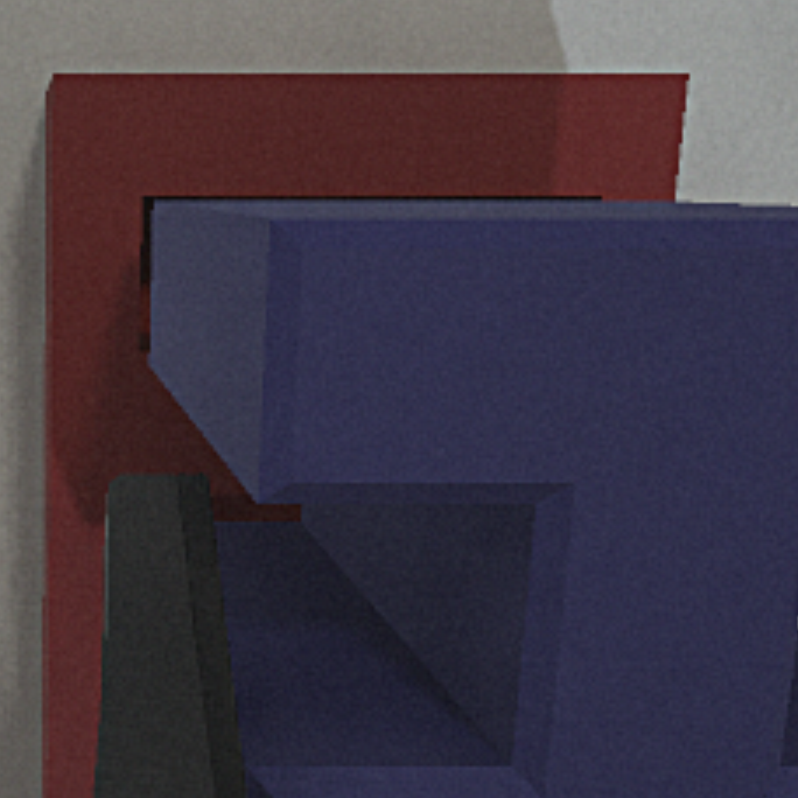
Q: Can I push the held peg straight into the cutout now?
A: Yes. It's lined up and straight, so push it straight in.
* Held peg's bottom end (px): (380, 442)
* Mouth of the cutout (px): (358, 424)
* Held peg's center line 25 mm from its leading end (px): (476, 509)
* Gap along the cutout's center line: 8.2 mm
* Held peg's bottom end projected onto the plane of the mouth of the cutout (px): (357, 425)
